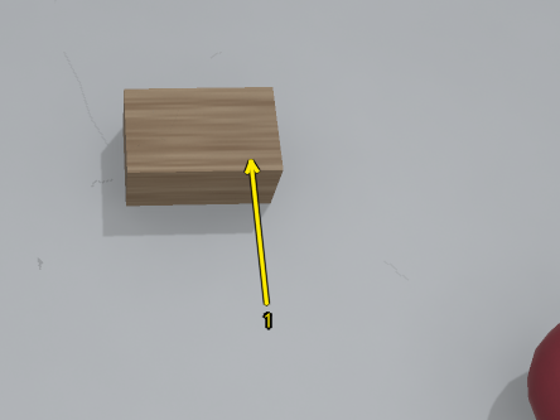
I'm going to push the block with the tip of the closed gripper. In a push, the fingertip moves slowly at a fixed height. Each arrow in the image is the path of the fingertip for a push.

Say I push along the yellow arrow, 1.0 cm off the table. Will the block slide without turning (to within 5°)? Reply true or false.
false
